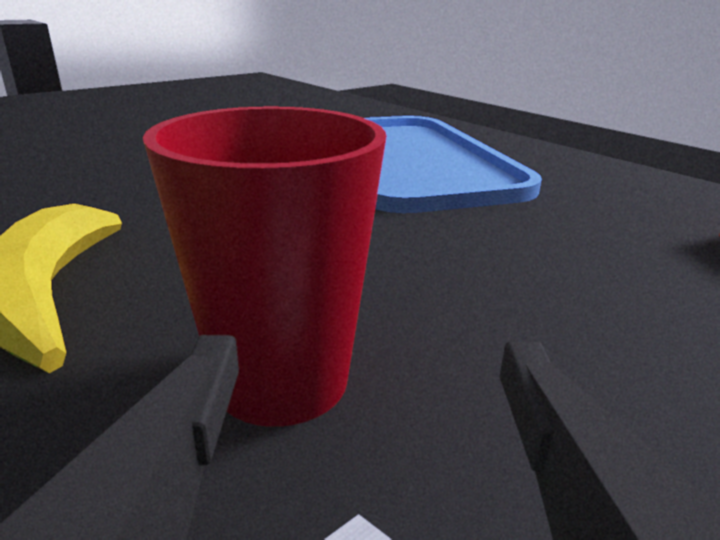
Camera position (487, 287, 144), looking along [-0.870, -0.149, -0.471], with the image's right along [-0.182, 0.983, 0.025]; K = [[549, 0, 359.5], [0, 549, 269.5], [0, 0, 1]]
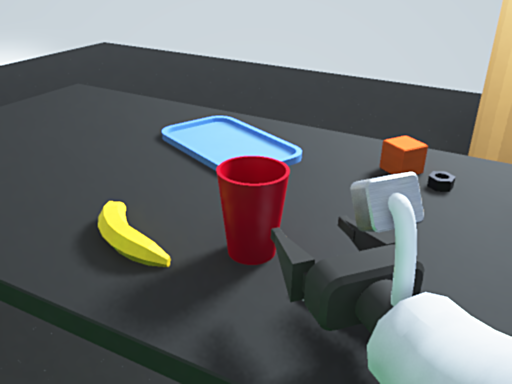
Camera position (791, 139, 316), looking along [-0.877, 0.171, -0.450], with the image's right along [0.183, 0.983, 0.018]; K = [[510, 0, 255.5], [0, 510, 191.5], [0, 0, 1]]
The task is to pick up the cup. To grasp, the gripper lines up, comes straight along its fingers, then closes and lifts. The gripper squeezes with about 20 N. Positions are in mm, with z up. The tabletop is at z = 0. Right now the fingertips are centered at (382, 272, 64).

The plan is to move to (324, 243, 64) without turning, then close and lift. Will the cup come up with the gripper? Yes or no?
No
